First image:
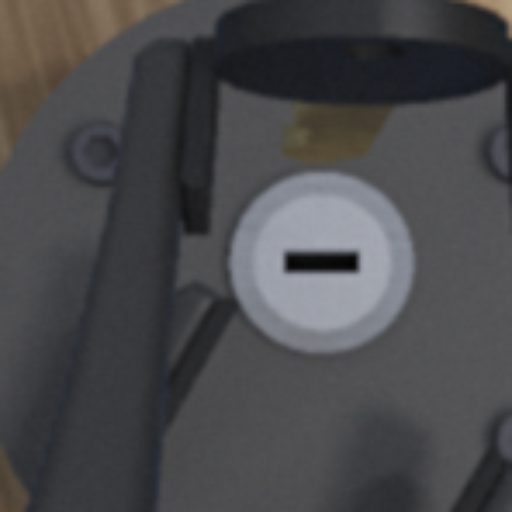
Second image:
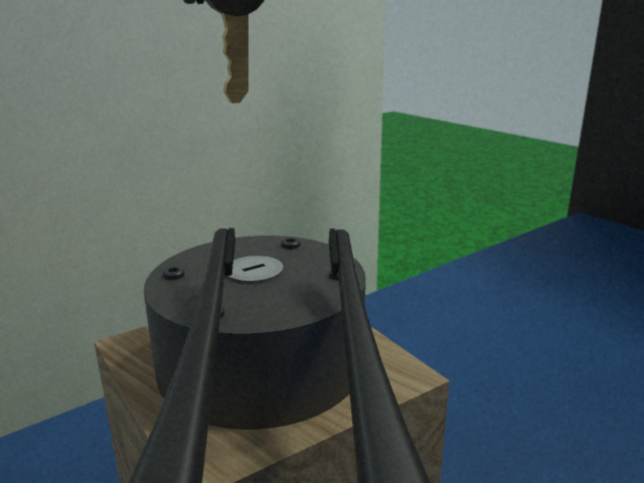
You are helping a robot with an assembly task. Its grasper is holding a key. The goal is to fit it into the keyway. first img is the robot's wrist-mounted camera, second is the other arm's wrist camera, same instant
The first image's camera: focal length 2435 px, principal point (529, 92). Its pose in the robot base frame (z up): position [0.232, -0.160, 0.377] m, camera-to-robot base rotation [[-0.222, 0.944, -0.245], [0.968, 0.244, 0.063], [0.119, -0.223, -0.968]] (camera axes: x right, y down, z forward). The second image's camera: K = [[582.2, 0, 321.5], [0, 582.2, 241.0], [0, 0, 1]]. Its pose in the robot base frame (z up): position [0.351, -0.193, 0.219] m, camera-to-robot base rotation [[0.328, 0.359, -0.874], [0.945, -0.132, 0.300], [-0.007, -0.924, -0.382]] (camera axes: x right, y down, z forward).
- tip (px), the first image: (315, 150)
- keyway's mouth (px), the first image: (322, 262)
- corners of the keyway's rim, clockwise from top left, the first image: (283, 251), (360, 251), (360, 272), (284, 273)
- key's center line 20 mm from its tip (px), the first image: (343, 90)
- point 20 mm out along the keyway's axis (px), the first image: (330, 226)
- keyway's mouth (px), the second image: (253, 267)
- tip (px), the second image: (234, 102)
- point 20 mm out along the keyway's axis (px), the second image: (250, 204)
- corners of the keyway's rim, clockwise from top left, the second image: (241, 269), (263, 263), (266, 265), (244, 271)
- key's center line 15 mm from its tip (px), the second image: (234, 43)
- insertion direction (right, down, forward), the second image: [0.01, 0.92, 0.38]
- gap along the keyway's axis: 48.8 mm
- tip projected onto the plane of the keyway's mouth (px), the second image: (245, 268)
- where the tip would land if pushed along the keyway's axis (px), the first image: (297, 251)

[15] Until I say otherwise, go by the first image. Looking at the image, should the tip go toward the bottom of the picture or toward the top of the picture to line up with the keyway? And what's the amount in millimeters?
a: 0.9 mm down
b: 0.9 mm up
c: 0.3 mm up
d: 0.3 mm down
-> a

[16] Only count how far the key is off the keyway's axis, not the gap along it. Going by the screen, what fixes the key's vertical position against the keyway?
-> Bring it lower

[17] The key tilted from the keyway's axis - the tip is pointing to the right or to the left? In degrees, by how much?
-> 4° left

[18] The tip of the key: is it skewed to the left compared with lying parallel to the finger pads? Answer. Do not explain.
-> yes

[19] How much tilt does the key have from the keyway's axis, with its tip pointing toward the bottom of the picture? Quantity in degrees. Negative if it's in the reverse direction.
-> 0
